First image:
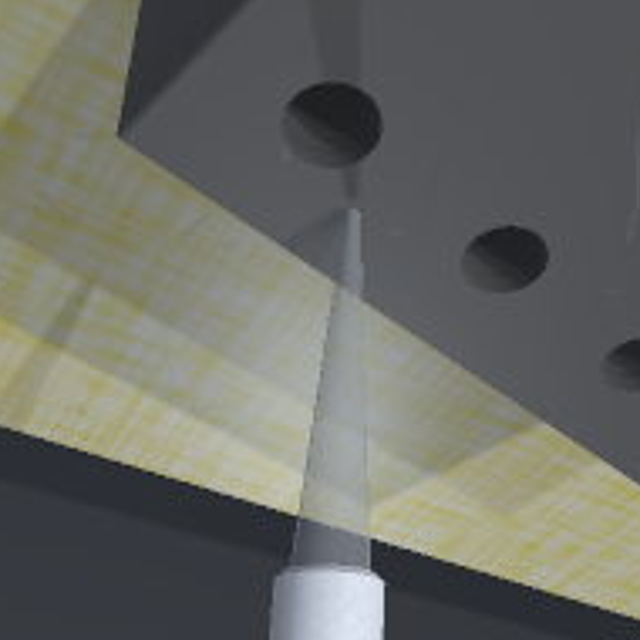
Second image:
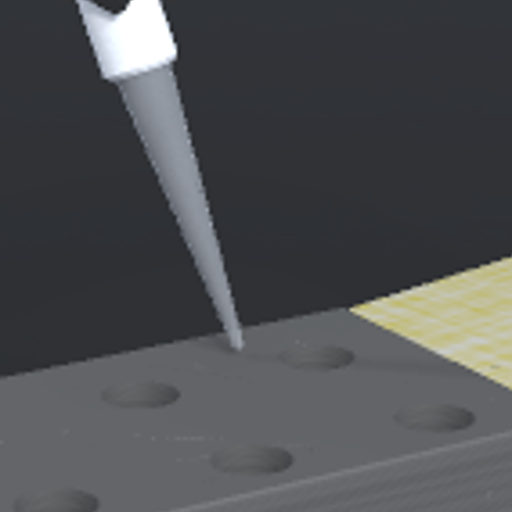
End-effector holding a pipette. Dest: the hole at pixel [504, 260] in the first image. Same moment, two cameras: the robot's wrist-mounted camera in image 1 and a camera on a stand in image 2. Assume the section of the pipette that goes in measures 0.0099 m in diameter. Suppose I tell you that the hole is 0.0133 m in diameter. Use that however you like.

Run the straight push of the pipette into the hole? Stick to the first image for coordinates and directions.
Not yet. Tilt the pipette's rear end 9° to the right and 20° toward the viewer, pivoting on its tip. Shift the pipette 0.0208 m to the right and 0.0145 m away from the viewer. Then guide it straight in.
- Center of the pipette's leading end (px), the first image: (352, 212)
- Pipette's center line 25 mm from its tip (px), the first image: (342, 377)
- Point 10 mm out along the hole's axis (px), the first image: (514, 306)
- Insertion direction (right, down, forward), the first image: [-0.10, -0.73, 0.68]
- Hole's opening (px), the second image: (140, 395)
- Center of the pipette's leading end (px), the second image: (239, 347)
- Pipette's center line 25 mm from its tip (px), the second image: (191, 212)
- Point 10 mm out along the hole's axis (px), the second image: (139, 338)
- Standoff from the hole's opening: 0.0015 m
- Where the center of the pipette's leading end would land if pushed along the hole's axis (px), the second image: (239, 355)
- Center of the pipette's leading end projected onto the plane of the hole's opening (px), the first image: (352, 205)
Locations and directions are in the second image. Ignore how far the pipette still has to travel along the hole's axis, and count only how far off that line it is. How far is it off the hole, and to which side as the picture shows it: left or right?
16.9 mm to the right
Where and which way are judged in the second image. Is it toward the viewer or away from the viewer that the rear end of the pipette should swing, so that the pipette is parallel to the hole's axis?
Toward
